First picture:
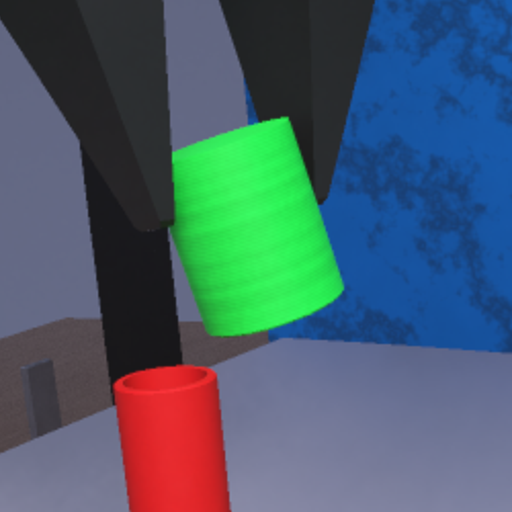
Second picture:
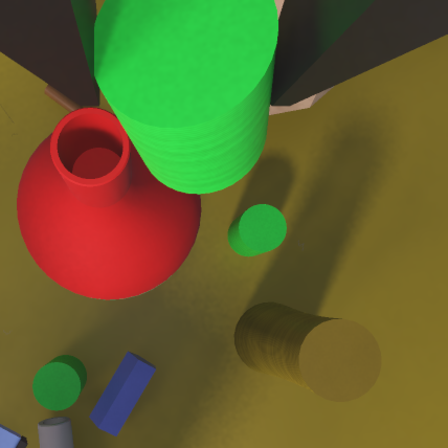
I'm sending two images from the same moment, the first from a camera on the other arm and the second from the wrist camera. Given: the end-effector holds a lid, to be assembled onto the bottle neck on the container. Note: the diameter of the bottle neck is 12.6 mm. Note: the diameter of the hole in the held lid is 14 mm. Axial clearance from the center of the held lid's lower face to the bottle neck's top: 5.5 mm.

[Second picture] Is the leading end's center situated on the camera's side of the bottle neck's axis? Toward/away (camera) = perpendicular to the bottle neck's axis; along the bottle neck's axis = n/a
No
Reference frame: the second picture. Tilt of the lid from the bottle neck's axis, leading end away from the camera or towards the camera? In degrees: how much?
Towards, 4°
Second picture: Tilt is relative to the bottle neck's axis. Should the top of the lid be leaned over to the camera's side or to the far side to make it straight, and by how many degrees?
To the camera's side, 4 degrees.
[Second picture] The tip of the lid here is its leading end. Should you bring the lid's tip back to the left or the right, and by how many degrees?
The left, 13°
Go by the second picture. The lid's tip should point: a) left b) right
a
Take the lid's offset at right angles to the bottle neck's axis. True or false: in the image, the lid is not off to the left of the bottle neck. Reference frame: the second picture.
True
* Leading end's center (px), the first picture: (275, 309)
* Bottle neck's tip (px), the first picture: (164, 378)
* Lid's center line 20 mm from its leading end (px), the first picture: (223, 160)
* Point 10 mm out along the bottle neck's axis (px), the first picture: (155, 296)
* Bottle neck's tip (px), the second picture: (90, 146)
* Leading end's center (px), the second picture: (201, 132)
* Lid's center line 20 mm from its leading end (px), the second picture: (183, 51)
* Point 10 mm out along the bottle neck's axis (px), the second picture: (82, 122)
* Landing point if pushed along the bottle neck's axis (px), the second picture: (196, 144)
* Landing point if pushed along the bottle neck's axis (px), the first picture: (278, 351)
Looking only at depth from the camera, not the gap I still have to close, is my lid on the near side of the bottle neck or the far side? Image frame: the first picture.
It's on the far side.
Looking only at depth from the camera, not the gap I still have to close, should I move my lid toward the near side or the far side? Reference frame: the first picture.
Toward the near side.
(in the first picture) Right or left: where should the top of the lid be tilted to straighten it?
right
